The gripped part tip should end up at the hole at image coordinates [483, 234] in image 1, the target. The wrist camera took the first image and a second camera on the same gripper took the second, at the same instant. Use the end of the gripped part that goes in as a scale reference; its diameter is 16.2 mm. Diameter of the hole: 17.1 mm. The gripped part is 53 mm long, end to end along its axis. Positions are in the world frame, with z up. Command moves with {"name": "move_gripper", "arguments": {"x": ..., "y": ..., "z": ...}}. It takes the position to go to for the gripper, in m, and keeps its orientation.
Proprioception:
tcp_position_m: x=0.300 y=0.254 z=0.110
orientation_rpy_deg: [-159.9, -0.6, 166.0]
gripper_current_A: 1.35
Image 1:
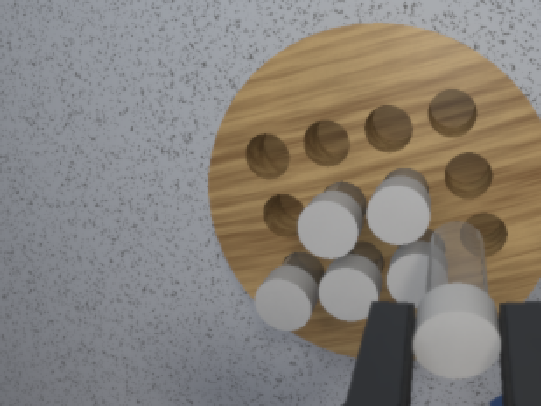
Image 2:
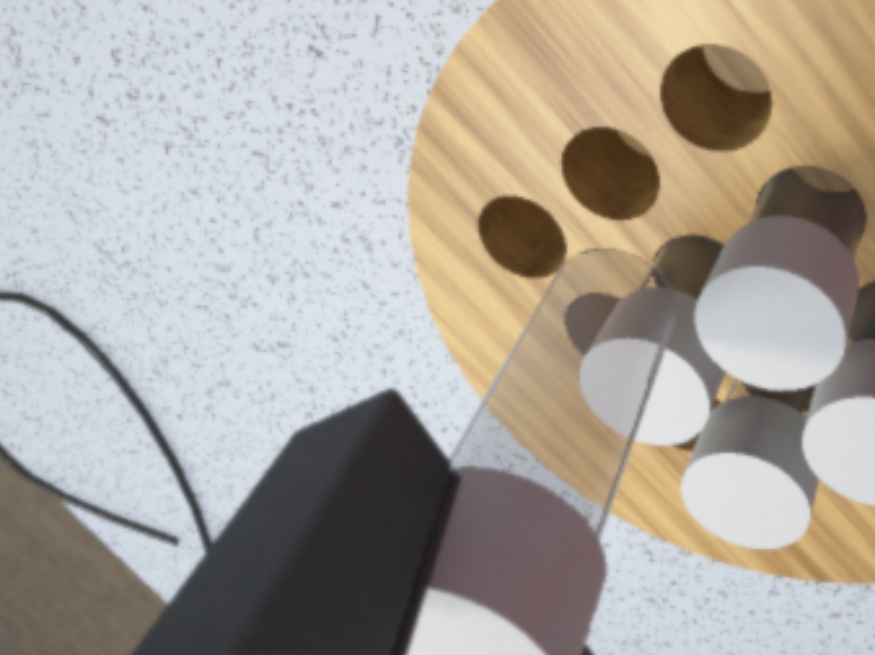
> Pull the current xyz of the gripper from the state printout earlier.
x=0.300 y=0.254 z=0.110
